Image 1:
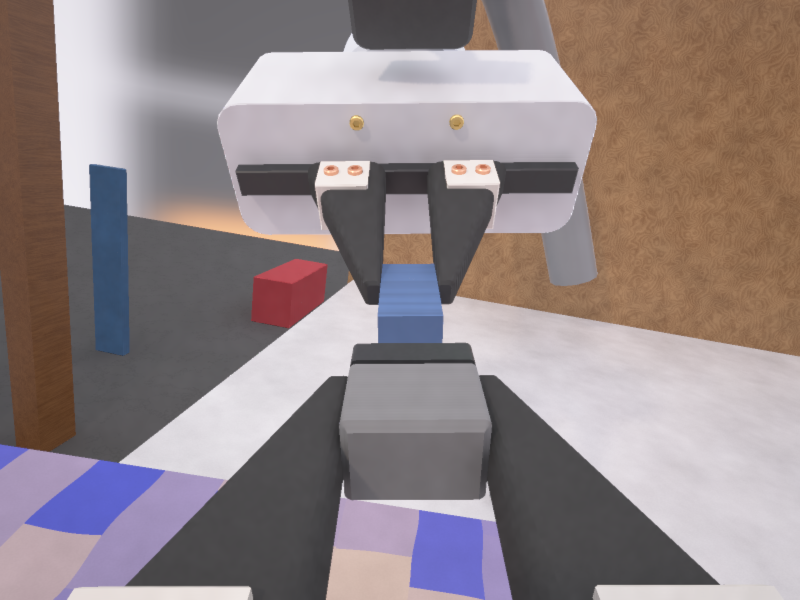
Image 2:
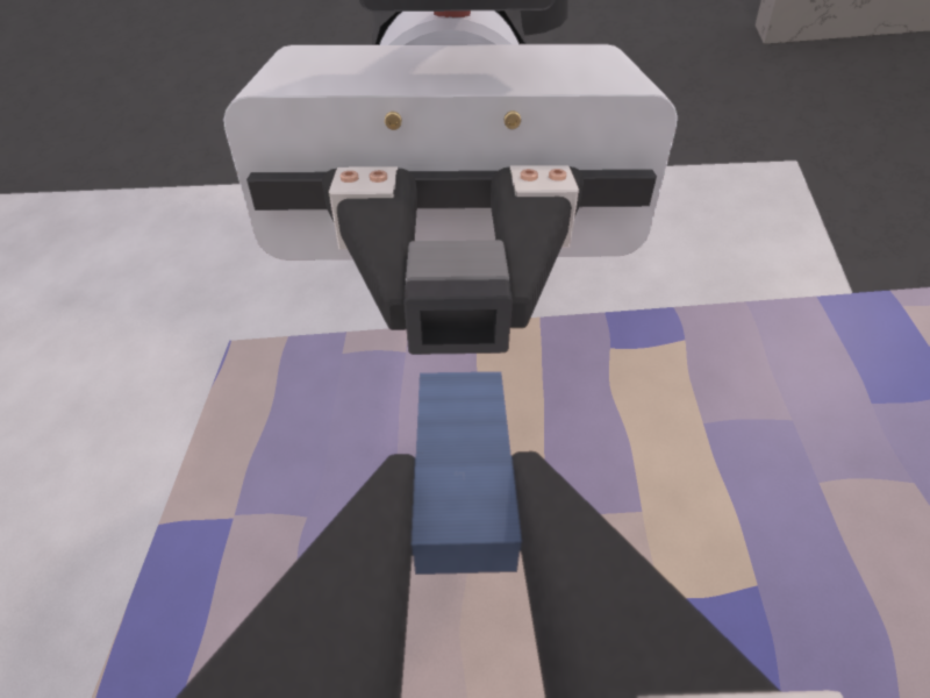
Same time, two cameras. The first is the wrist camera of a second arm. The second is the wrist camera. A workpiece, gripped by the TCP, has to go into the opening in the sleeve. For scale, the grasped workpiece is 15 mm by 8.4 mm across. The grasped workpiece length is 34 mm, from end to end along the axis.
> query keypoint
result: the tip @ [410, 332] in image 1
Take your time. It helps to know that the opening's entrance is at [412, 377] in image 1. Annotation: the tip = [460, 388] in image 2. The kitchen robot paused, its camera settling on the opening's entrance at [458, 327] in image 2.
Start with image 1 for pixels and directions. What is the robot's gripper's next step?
It's lined up and straight, so push it straight in.

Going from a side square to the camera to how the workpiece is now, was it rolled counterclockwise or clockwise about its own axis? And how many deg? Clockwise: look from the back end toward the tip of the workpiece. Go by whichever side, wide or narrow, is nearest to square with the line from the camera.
2° counterclockwise

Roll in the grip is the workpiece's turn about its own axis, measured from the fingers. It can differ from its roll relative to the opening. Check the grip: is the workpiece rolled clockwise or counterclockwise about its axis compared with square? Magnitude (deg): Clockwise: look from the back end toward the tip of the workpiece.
0°
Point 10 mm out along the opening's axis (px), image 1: [411, 350]
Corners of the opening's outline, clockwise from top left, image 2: [419, 310], [496, 309], [495, 343], [421, 344]
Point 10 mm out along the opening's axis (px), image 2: [459, 359]
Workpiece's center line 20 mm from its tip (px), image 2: [463, 476]
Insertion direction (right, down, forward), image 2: [-0.03, -0.66, 0.75]
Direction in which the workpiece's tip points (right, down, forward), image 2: [-0.03, -0.66, 0.75]
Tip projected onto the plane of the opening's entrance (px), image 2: [458, 327]
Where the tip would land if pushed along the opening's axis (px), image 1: [412, 377]
